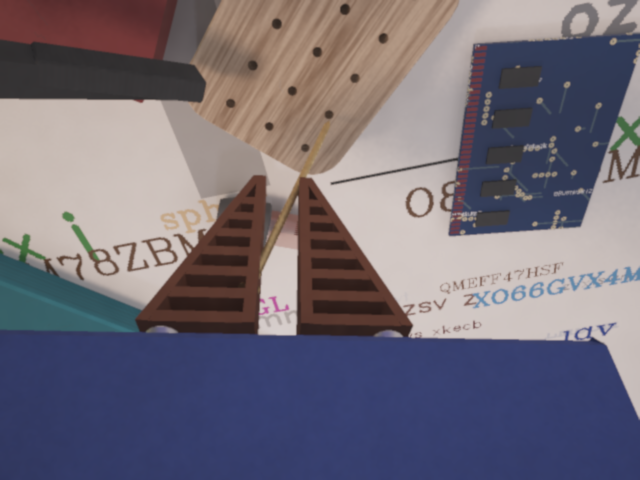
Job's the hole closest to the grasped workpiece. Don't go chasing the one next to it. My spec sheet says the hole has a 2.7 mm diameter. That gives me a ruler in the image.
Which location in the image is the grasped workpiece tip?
(329, 121)
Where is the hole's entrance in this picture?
(329, 114)
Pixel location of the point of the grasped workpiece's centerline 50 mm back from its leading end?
(276, 230)
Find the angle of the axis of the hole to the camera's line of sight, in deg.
23 degrees
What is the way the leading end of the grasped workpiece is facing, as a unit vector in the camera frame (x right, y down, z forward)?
[0.23, -0.65, 0.72]
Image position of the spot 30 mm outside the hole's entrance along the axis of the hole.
(336, 163)
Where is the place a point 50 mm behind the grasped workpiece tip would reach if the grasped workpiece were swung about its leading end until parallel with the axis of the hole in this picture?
(343, 219)
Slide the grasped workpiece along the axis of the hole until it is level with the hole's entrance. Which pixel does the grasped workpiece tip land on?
(328, 117)
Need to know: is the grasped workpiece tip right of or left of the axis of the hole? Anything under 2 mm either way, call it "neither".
neither
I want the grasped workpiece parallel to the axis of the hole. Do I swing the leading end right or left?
left
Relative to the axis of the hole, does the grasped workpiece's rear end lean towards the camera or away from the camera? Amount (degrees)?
away, 2 degrees
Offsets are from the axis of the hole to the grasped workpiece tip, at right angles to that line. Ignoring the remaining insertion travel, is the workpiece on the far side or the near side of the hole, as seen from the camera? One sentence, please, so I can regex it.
It is on the far side.
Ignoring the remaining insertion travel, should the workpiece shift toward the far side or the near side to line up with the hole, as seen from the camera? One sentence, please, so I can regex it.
It should shift toward the near side.
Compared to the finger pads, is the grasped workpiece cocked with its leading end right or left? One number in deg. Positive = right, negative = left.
16
